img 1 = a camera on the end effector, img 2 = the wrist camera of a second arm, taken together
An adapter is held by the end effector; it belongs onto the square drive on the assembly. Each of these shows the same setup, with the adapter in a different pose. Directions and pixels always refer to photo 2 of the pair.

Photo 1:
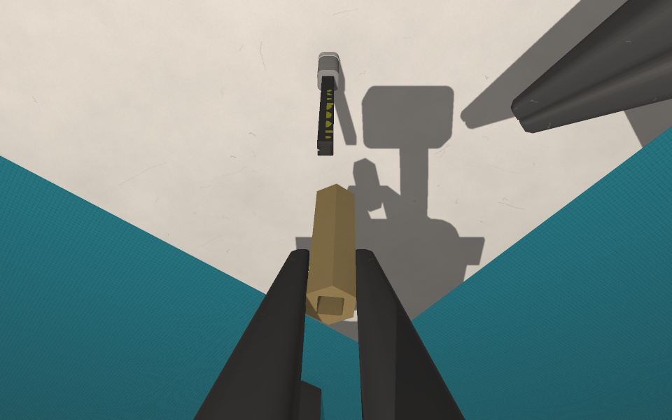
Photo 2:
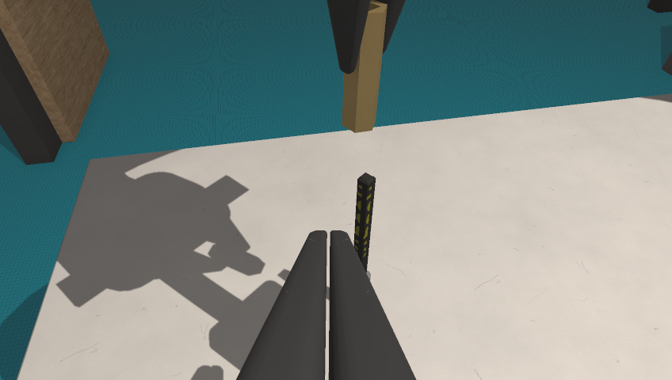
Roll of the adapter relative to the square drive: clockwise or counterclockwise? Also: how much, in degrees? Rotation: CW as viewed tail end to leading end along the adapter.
5 degrees clockwise

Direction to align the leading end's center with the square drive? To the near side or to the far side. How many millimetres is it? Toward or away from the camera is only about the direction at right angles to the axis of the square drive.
1.1 mm to the far side

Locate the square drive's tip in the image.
(366, 176)

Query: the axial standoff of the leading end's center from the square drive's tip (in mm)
30.0

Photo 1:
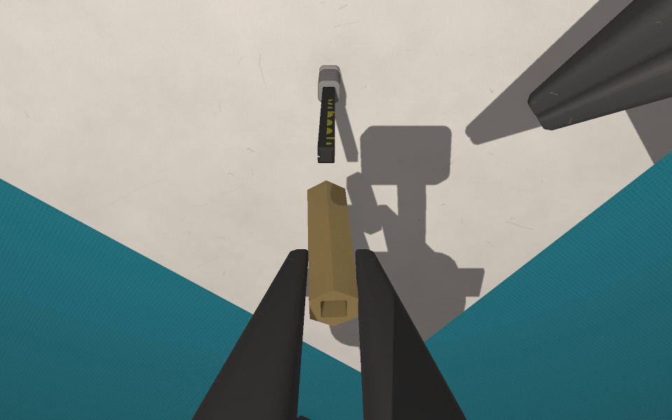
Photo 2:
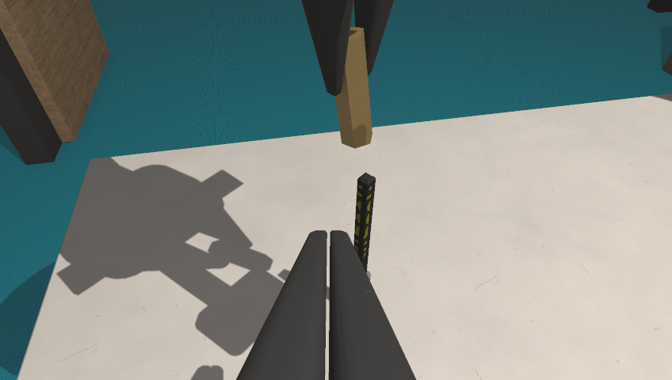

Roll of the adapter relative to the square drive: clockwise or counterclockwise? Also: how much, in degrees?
0 degrees

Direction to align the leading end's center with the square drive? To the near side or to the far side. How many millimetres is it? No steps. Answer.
3.4 mm to the near side

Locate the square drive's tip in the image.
(366, 176)

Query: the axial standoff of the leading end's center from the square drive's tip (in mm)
18.7
